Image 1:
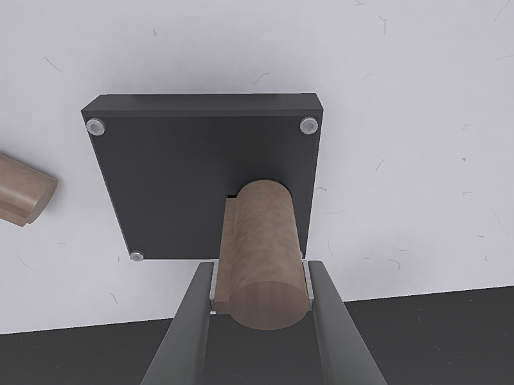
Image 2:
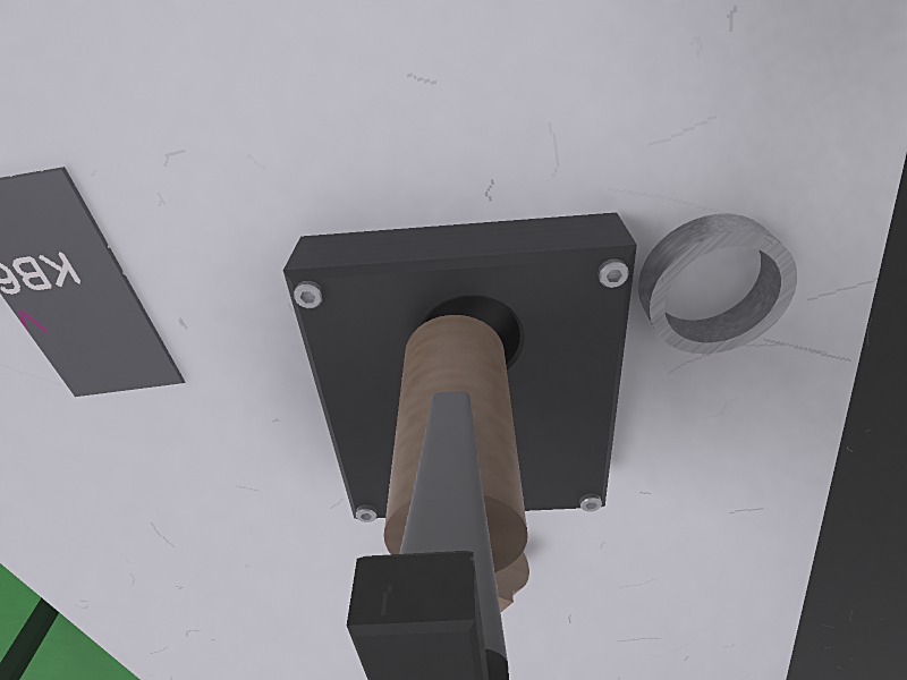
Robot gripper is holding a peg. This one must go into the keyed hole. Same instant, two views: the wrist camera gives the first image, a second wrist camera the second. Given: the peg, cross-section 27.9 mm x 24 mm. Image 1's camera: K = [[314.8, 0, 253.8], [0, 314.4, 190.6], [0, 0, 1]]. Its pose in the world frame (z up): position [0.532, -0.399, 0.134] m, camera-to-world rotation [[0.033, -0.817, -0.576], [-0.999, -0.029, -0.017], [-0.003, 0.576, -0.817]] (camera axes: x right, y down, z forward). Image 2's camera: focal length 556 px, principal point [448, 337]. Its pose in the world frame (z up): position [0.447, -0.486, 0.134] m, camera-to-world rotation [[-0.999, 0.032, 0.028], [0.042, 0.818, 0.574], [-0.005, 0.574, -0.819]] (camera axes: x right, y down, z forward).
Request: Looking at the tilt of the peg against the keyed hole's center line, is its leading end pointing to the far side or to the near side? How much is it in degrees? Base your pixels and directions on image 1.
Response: 0°
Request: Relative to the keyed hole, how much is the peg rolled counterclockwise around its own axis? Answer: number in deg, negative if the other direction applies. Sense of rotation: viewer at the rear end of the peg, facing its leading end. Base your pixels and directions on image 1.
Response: 1
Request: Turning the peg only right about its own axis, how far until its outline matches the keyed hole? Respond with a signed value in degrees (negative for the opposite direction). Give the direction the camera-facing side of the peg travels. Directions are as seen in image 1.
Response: 1
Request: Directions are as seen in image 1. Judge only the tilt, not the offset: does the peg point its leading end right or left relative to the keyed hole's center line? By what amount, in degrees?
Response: 0°
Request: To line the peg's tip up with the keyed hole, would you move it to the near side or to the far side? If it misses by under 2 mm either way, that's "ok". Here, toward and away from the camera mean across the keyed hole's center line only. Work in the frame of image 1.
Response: far side
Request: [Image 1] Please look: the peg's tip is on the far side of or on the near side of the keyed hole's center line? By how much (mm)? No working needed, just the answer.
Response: 4 mm to the near side
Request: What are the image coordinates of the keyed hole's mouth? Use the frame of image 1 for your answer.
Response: [263, 202]
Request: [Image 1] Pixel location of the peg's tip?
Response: [263, 203]
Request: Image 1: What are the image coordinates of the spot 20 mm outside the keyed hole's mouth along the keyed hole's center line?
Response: [264, 232]
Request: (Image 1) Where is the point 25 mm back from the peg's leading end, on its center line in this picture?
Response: [265, 245]
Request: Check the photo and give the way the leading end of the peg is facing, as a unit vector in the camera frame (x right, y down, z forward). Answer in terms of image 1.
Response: [0.00, -0.58, 0.82]
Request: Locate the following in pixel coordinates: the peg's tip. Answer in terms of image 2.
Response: [454, 356]
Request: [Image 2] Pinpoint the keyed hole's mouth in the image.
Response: [471, 340]
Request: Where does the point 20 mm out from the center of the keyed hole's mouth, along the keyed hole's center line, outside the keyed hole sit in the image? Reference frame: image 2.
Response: [473, 393]
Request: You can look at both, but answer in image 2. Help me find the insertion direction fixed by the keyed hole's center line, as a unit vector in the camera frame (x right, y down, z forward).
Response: [0.01, -0.57, 0.82]
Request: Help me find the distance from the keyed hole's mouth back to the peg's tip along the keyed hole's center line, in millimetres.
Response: 6
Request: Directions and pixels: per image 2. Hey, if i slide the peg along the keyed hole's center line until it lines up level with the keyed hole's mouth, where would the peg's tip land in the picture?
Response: [454, 341]
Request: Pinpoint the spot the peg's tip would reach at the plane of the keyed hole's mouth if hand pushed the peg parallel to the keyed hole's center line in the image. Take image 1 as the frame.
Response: [263, 194]
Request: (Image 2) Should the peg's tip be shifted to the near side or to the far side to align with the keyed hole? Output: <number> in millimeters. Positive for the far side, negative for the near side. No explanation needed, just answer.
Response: 0
